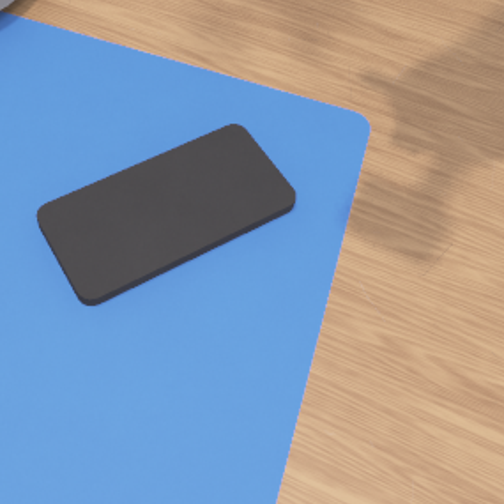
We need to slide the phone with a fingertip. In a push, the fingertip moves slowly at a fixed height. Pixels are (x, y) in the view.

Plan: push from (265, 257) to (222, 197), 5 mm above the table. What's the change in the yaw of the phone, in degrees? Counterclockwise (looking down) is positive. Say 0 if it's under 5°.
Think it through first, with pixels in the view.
In the view, it goes mostly up.
The center of mass is at (167, 208).
The push's line passes right of the center of mass.
Pushing up, right of the center of mass, turns it counterclockwise.
Answer: 22
